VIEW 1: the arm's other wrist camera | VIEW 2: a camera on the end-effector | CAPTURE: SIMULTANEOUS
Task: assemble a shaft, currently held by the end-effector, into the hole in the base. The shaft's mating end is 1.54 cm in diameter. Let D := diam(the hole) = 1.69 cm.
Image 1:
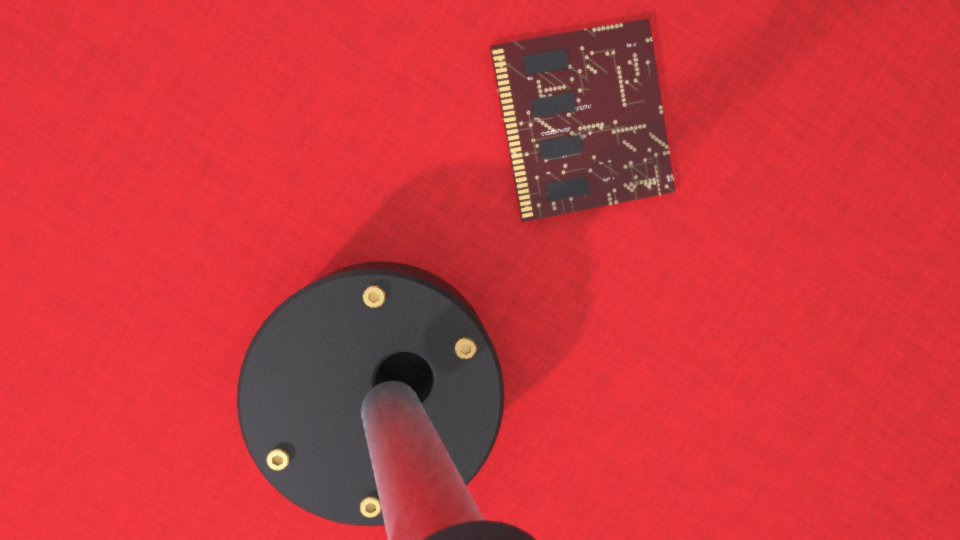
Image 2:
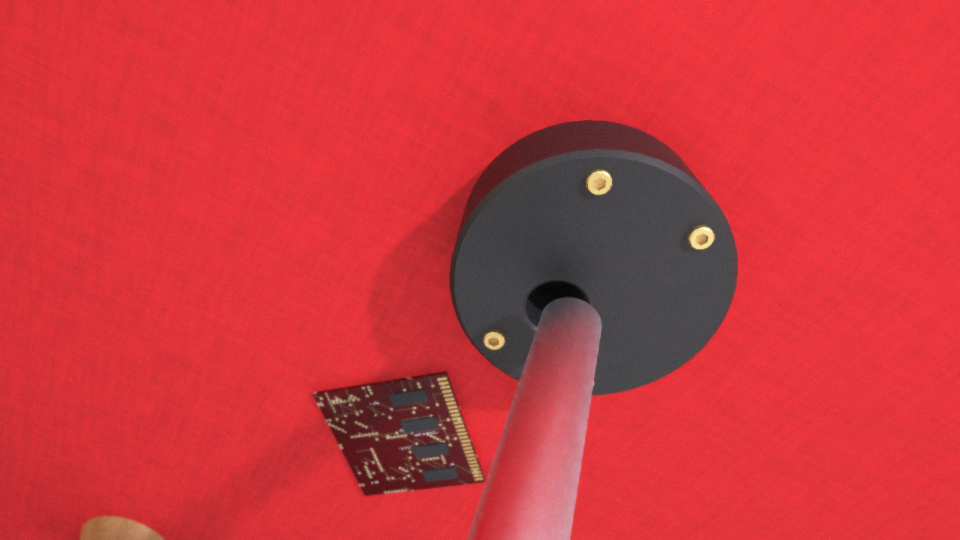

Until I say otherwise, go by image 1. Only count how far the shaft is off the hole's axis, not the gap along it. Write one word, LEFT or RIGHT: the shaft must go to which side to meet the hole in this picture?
RIGHT
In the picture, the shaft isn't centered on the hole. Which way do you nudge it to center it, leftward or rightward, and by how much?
Rightward, 2 mm
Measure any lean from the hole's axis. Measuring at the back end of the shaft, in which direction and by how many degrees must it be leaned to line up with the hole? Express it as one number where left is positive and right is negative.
+11°
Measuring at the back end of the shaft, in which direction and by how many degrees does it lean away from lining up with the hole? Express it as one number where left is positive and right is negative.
-11°
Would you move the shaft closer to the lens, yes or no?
Yes
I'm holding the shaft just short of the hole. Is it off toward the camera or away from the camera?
It's off away from the camera.
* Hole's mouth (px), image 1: (404, 381)
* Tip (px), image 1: (390, 409)
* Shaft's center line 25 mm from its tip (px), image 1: (405, 447)
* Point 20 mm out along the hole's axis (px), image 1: (400, 404)
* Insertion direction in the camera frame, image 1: [-0.09, -0.09, 0.99]
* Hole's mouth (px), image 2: (556, 309)
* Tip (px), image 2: (570, 323)
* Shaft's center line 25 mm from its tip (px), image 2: (555, 387)
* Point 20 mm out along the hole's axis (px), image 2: (559, 353)
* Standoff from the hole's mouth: 12 mm
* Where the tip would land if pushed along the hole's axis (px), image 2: (567, 297)
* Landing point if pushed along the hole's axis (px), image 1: (393, 394)
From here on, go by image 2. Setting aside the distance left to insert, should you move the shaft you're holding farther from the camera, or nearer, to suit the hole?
Farther
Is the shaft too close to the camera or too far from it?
Too close
